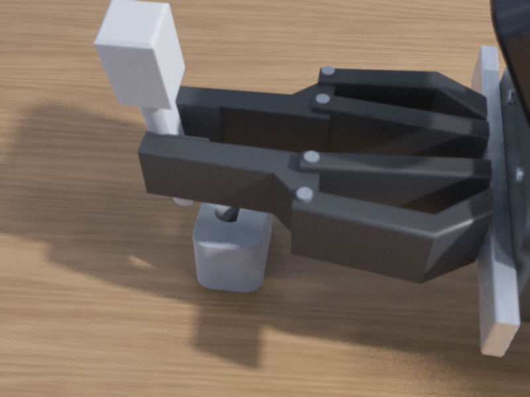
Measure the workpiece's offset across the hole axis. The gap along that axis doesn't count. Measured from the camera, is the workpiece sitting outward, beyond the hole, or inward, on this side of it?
Inward
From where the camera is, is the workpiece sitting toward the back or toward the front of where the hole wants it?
front
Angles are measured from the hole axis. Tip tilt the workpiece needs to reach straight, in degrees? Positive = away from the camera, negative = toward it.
-17°
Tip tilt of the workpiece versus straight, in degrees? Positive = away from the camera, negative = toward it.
+17°
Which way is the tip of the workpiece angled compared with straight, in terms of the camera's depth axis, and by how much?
Away from the camera, 17°
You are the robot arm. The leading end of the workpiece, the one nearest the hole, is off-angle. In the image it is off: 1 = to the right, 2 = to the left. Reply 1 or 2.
1
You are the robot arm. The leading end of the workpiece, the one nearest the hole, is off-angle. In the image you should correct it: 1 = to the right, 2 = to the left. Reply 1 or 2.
2
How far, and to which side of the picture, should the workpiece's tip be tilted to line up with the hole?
5° to the left
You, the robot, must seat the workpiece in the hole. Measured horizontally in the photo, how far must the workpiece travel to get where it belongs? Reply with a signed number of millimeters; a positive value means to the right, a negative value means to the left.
+16.0 mm
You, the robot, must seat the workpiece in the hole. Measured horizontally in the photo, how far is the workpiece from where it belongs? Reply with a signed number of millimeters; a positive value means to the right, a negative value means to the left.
-16.0 mm
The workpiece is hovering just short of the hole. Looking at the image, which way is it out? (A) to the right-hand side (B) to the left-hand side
B
